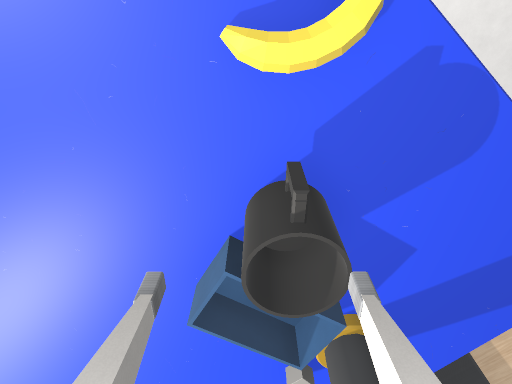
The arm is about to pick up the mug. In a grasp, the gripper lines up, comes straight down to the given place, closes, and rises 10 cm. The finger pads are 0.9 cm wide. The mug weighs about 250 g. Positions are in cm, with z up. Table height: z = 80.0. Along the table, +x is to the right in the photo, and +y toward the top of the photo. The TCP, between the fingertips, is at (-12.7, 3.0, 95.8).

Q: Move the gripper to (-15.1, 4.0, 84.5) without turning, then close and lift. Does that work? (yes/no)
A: no
